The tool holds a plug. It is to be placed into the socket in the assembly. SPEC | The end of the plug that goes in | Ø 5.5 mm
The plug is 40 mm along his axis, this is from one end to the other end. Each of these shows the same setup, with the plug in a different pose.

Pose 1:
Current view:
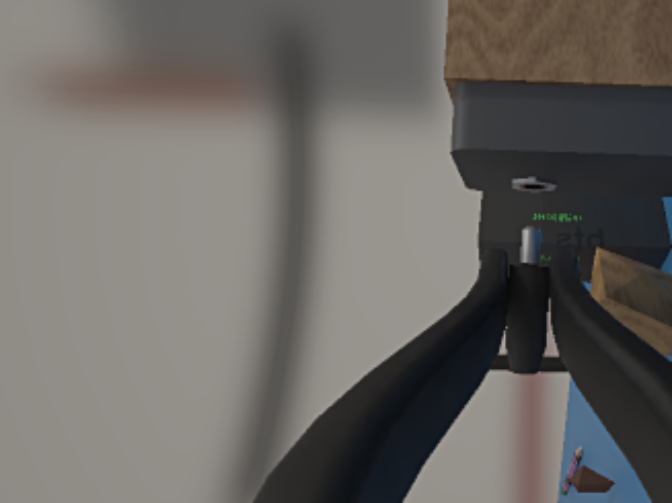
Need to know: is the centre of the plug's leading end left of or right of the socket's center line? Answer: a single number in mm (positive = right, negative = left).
-0.2

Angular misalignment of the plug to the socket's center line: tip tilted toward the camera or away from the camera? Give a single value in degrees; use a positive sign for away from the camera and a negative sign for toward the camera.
-2

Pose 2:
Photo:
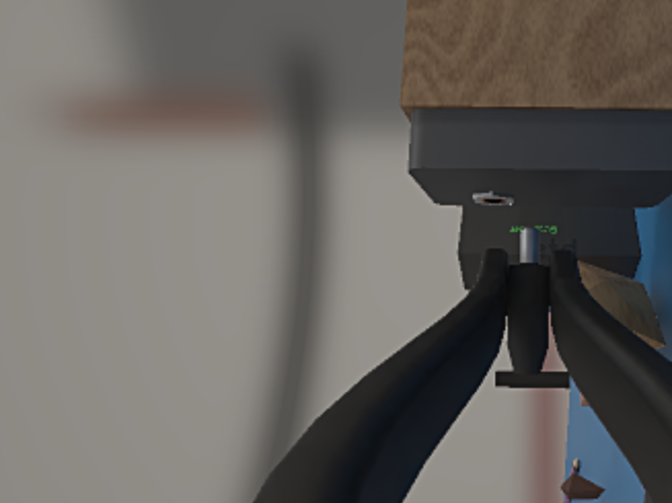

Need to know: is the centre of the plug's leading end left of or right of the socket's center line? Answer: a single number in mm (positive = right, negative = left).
10.7

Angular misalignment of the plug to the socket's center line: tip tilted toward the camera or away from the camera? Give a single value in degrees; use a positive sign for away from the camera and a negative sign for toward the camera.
0

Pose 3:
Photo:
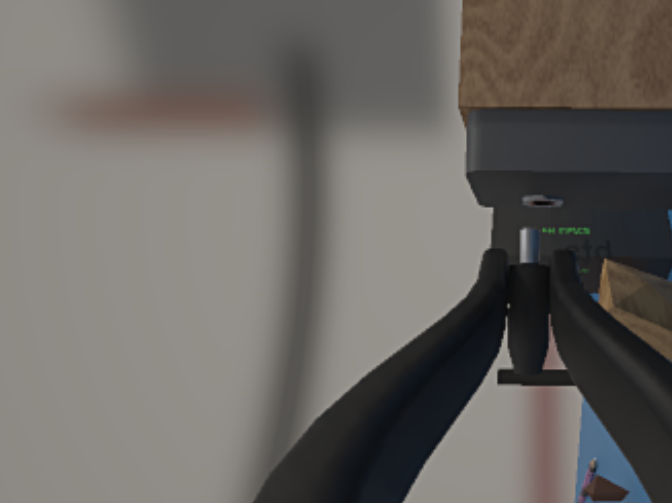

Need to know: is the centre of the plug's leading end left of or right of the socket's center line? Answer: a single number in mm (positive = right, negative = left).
-3.7

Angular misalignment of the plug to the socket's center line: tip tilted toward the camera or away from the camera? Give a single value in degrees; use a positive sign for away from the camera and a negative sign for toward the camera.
0

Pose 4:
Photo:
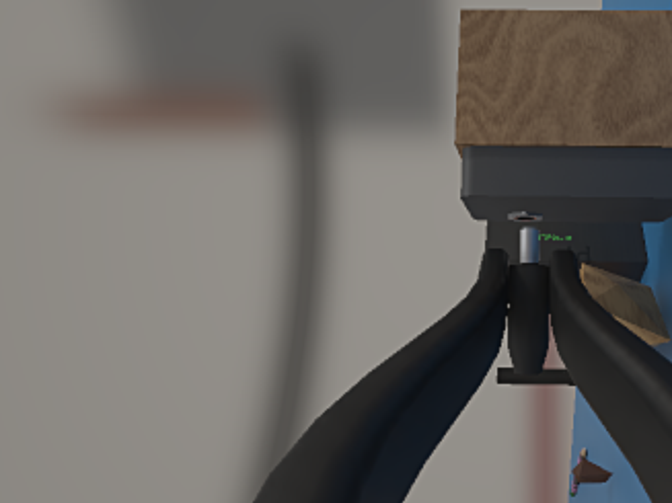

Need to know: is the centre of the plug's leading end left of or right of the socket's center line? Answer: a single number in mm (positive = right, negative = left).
1.4

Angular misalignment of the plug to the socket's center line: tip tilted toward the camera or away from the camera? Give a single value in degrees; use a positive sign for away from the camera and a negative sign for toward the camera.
0

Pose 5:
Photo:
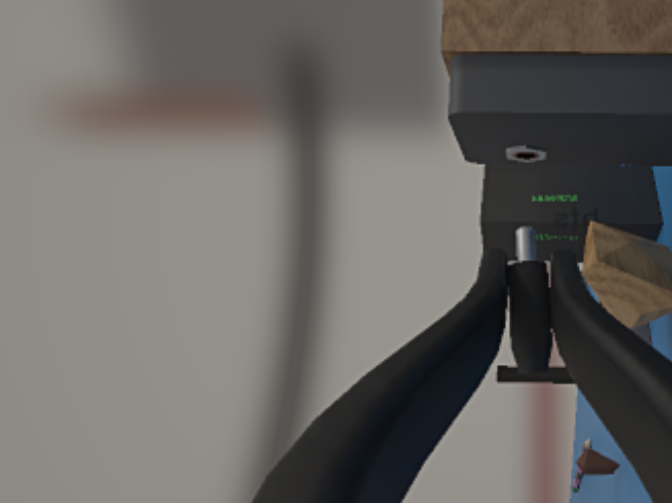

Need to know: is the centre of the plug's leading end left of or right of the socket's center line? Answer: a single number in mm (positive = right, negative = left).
0.1

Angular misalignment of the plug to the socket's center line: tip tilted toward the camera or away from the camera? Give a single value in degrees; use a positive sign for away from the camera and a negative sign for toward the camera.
8

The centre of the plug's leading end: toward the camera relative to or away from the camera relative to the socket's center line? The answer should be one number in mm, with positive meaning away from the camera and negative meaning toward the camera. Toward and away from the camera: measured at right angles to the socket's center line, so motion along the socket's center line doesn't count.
3.1

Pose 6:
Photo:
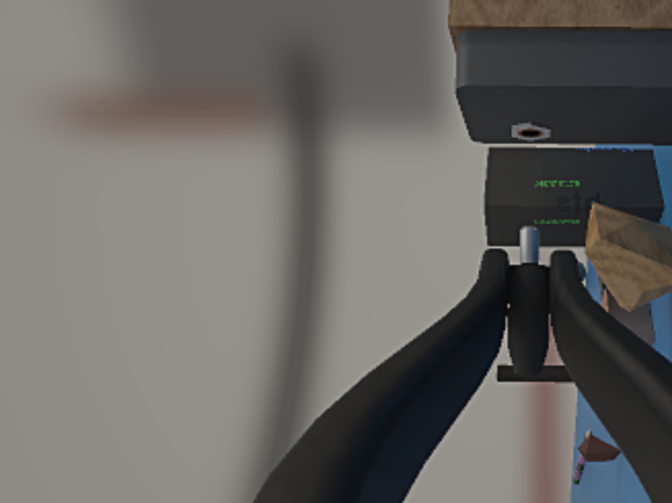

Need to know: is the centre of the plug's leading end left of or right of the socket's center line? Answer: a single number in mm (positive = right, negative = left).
0.0

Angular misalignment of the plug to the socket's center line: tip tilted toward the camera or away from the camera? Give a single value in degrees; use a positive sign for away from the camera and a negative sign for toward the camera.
0

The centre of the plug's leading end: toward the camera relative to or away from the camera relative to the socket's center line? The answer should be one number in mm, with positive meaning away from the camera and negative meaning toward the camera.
0.0

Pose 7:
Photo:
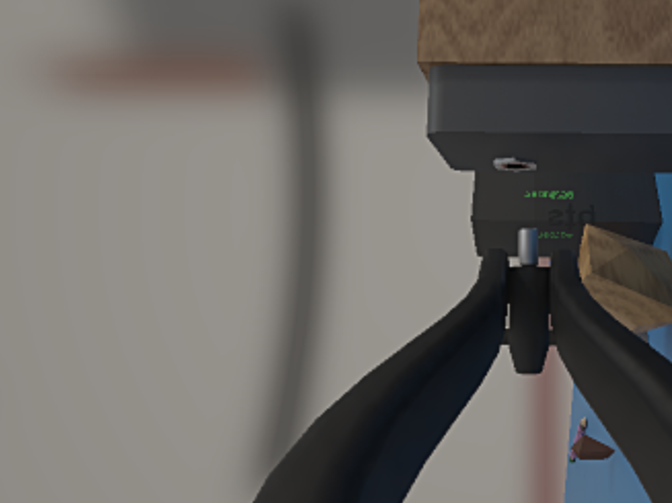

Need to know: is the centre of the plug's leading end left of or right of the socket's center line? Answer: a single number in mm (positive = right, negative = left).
4.0

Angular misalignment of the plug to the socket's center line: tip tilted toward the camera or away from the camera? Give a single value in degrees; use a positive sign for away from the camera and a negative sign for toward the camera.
-1

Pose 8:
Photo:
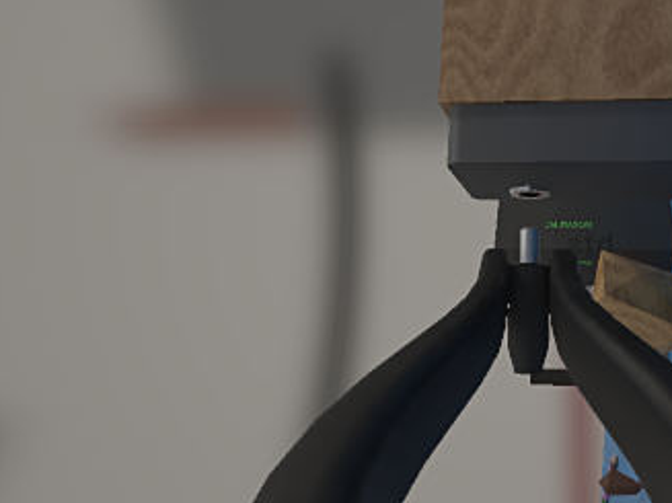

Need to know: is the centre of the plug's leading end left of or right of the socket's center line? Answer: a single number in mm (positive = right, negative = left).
-0.1

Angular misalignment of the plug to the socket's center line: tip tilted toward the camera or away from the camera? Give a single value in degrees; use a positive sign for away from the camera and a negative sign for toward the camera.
0
